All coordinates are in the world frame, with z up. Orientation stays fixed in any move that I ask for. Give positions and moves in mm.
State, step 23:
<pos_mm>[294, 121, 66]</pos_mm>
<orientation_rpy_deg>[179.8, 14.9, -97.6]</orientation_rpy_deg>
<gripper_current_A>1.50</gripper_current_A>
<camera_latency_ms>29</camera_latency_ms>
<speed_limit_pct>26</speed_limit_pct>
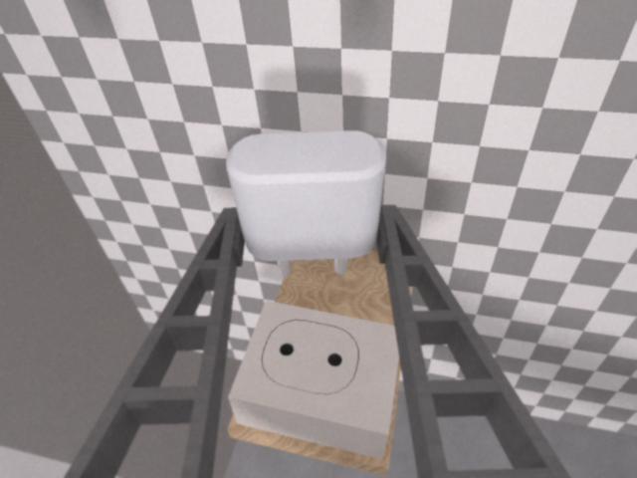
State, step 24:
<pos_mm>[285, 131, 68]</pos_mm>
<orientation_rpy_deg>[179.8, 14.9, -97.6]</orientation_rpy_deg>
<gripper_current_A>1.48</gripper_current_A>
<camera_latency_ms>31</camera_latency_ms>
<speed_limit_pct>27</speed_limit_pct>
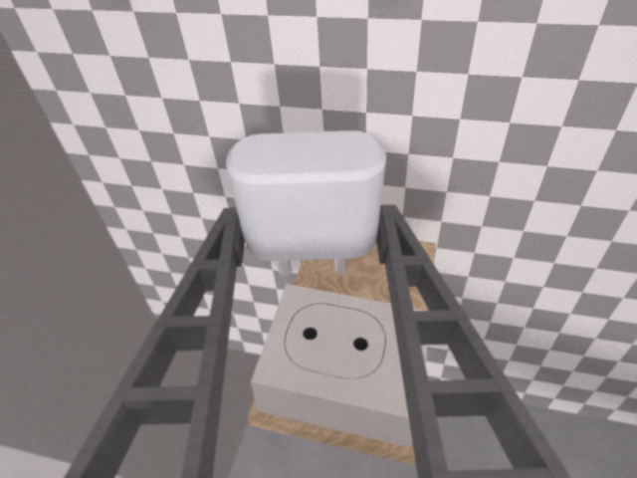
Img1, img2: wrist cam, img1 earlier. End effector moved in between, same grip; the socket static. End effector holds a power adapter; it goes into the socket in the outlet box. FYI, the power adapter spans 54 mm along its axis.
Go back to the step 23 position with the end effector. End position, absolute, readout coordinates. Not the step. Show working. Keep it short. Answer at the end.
Now at [285, 131, 68]
Move by [9, -10, -2]
x: 285 + 9 = 294
y: 131 - 10 = 121
z: 68 - 2 = 66
So: [294, 121, 66]
